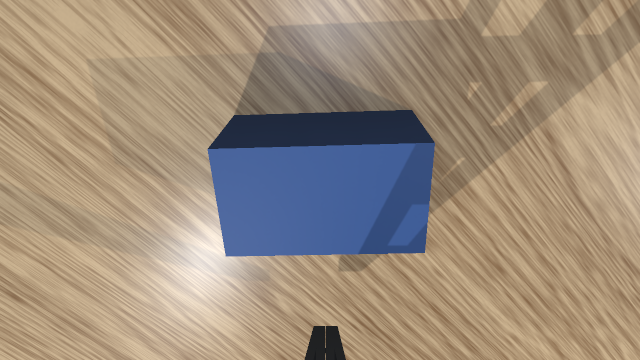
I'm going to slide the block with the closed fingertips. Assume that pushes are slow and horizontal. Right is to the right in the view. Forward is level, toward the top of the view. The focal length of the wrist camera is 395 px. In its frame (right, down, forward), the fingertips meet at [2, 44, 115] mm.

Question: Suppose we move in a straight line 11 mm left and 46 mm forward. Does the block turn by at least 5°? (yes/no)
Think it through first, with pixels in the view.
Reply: The push goes from [325, 331] to [279, 190].
In the view, it goes mostly up.
The center of mass is at [323, 179]. Projected to the push's height, it's at [323, 185].
The push's line passes left of the center of mass.
Pushing up, left of the center of mass, turns it clockwise.
Answer: yes

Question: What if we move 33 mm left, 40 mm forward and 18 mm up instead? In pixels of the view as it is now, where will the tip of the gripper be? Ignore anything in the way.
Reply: [167, 253]
